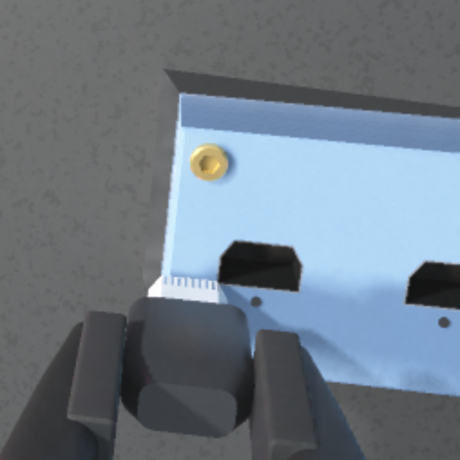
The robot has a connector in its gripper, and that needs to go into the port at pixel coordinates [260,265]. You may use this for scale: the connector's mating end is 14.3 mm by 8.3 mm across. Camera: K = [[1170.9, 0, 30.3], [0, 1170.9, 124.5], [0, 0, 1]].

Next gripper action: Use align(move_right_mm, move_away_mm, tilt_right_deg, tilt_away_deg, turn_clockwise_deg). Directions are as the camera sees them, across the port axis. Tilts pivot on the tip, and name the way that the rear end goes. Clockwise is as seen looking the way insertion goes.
align(13.5, -5.1, 0, 0, 0)
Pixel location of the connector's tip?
[187, 298]
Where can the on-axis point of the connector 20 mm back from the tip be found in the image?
[187, 351]
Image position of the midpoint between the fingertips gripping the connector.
[187, 360]
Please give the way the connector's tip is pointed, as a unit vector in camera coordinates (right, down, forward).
[0.13, -0.30, 0.94]
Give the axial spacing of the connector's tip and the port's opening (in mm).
2
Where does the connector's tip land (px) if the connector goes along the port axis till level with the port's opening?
[187, 294]
